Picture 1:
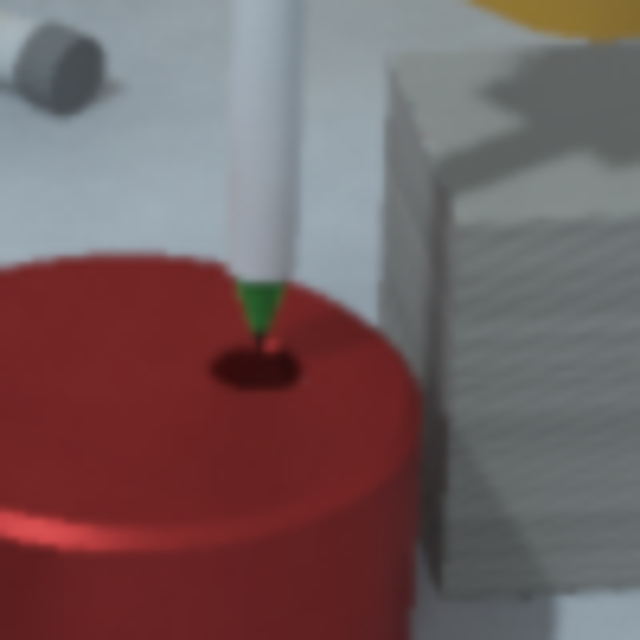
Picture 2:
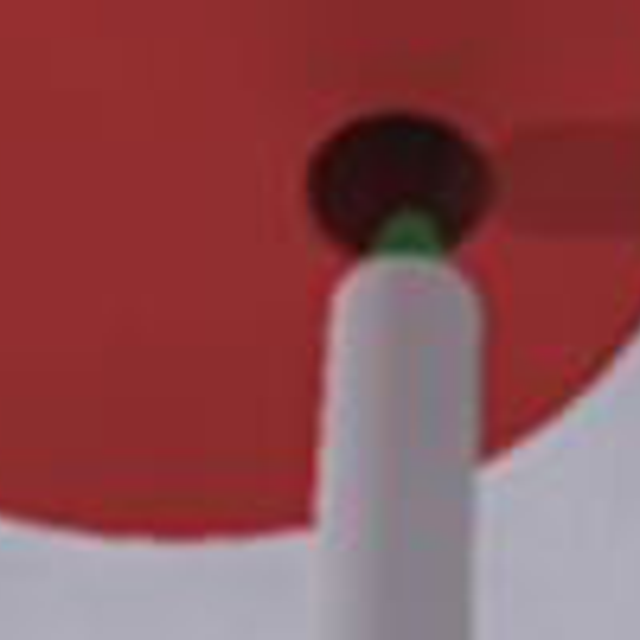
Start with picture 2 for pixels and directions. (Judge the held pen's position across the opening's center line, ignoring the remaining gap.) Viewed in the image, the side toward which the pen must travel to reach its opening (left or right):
Left
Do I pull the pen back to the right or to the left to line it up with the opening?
left
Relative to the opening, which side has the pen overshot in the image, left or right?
Right
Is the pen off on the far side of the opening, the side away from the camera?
No
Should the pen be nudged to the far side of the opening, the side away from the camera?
Yes
